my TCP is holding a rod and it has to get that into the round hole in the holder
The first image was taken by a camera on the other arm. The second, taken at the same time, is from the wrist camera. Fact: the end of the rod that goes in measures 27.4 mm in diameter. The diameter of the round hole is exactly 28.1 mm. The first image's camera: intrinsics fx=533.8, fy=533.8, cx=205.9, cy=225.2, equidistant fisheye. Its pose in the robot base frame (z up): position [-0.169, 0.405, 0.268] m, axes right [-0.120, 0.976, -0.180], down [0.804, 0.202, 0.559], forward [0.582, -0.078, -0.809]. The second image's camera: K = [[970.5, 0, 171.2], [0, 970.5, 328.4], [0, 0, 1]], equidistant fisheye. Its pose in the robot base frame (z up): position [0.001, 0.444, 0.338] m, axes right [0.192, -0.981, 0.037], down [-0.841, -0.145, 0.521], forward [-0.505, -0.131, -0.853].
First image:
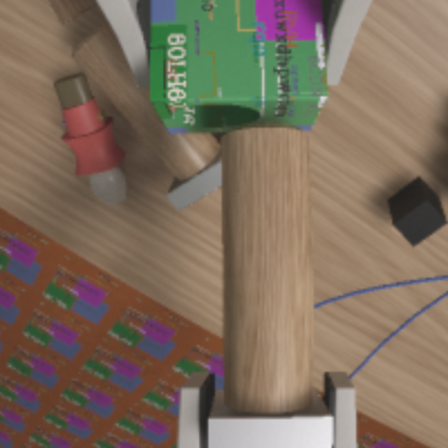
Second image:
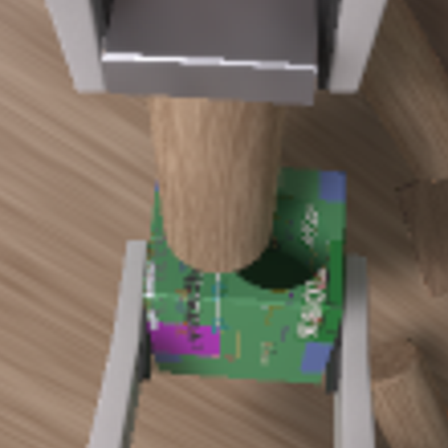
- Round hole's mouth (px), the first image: (215, 116)
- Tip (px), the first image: (264, 132)
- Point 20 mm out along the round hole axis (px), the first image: (216, 179)
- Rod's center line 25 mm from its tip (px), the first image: (266, 212)
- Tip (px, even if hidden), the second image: (217, 227)
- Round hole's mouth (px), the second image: (276, 240)
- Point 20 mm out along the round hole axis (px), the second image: (280, 203)
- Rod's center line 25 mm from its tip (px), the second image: (217, 178)
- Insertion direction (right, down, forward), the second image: [0.04, 0.36, 0.93]
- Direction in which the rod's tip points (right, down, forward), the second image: [0.04, 0.35, 0.94]
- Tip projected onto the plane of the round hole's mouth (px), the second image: (217, 236)
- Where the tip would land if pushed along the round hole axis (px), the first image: (264, 115)

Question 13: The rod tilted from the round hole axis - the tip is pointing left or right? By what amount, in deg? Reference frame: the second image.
0 degrees

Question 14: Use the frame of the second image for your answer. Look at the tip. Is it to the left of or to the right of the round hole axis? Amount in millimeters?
15 mm left

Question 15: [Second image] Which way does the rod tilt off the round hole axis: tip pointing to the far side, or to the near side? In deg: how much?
1 degree to the far side

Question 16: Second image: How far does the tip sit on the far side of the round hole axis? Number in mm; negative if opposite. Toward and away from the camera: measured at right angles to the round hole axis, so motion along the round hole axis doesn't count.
0

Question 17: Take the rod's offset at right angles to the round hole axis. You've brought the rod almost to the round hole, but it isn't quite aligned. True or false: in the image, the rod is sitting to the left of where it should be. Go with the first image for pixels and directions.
False
